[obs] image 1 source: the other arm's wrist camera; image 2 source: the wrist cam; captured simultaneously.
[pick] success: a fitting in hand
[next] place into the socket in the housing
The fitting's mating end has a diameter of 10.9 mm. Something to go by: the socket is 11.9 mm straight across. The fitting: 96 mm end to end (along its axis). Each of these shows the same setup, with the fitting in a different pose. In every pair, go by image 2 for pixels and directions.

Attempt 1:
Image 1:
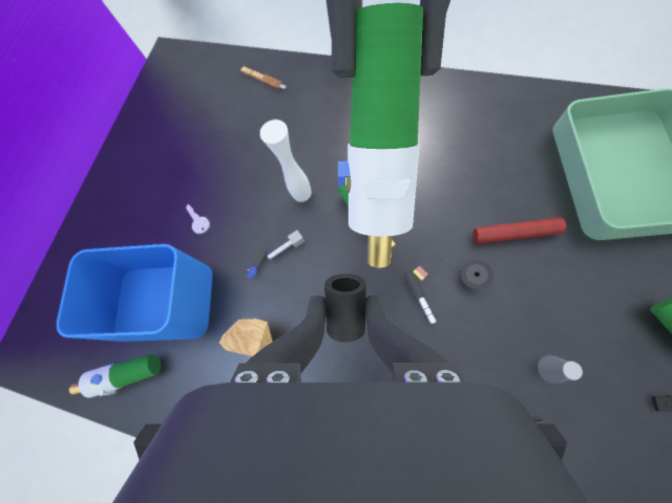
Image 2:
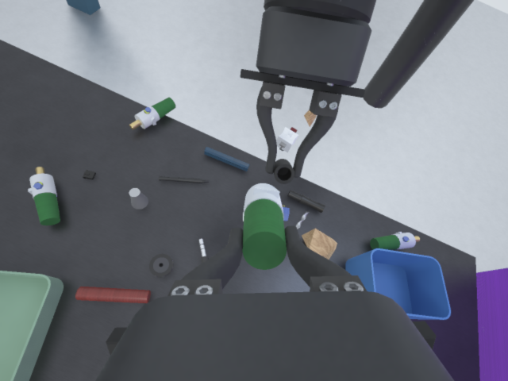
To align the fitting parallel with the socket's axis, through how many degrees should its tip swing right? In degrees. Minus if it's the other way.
0
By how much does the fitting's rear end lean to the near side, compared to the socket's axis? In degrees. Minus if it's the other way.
0
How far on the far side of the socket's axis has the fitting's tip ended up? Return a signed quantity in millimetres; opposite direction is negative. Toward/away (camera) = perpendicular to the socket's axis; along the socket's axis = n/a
12.4
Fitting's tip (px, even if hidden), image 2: (262, 192)
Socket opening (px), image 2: (284, 174)
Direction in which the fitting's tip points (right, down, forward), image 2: [0.02, -0.34, 0.94]

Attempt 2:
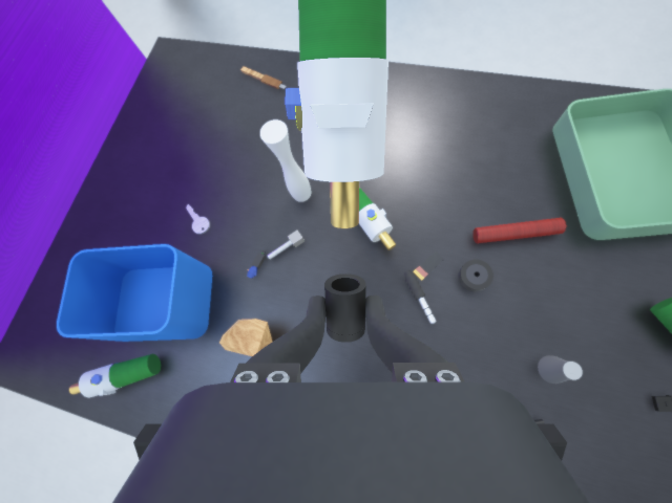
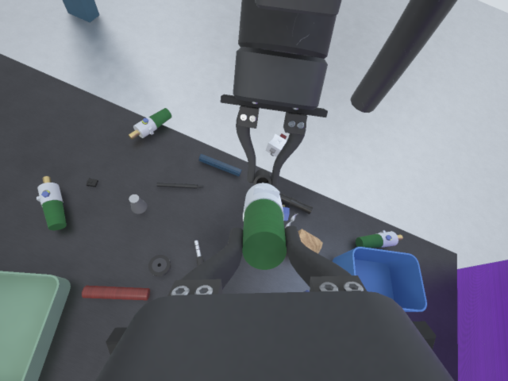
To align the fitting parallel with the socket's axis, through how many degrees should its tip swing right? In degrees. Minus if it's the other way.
0
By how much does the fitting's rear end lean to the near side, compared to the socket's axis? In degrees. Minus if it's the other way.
0
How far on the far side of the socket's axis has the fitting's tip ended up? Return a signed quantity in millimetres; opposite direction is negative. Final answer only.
-0.1
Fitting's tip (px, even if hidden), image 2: (262, 192)
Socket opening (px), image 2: (262, 183)
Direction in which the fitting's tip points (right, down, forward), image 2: [0.02, -0.35, 0.94]
